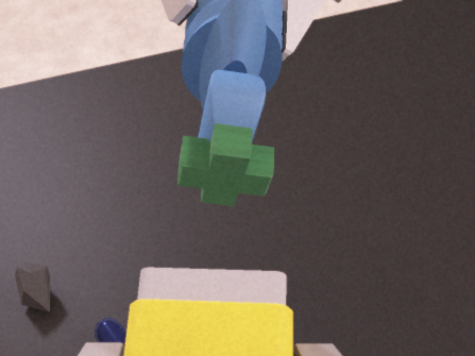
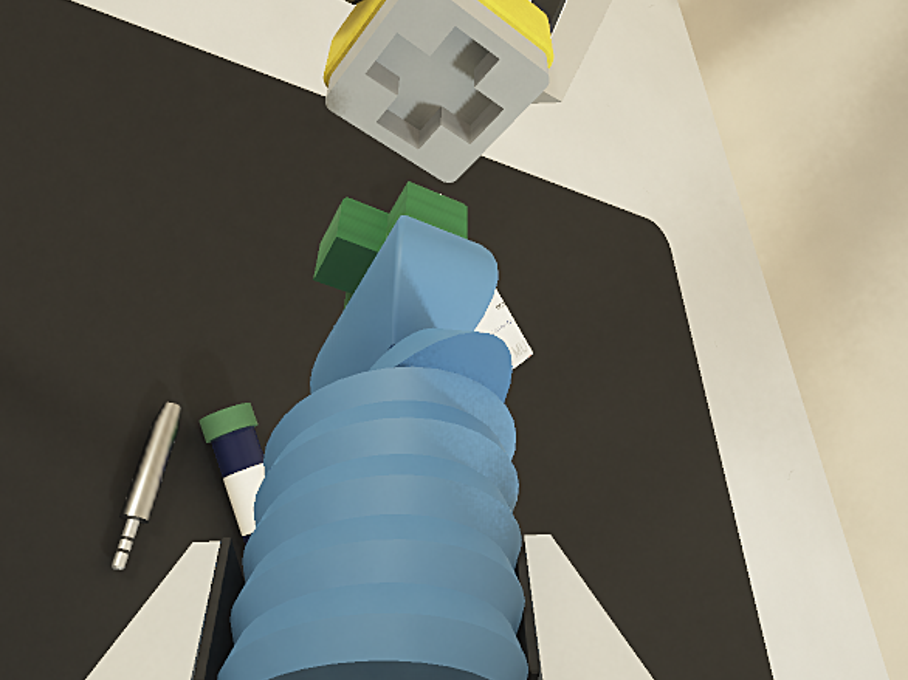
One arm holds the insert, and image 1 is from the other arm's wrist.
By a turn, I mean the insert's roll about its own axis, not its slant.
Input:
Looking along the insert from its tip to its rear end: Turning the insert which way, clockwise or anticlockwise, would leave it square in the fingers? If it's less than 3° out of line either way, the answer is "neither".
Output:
Clockwise

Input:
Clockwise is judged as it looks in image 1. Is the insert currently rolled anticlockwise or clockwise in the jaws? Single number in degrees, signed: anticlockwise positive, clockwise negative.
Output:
26

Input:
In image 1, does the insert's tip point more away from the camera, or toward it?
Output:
Toward
